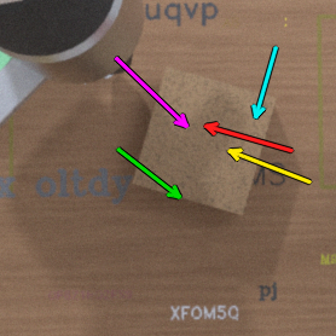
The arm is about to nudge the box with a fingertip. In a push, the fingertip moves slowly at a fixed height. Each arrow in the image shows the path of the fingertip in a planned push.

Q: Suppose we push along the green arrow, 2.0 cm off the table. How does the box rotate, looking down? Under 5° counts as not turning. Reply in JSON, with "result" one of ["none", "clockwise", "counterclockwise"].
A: {"result": "counterclockwise"}
